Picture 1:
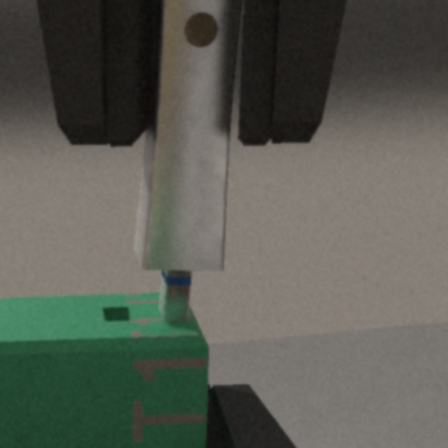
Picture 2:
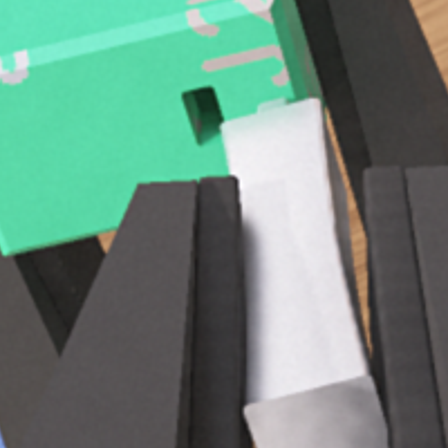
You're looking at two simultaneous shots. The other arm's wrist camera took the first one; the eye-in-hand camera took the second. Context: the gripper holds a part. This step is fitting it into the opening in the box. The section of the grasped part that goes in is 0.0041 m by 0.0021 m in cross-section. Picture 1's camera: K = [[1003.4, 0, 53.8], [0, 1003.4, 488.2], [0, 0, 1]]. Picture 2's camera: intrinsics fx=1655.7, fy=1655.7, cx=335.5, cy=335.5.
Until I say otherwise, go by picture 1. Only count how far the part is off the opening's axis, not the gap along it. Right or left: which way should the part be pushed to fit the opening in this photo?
It should be pushed to the left.
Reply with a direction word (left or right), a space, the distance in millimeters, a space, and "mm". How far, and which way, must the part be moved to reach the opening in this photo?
left 4.8 mm
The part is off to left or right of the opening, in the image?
Right
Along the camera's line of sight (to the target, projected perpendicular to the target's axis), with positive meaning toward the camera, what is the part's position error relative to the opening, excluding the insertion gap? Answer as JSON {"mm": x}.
{"mm": 1.4}
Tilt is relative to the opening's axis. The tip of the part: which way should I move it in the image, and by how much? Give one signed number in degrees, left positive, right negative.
-3°
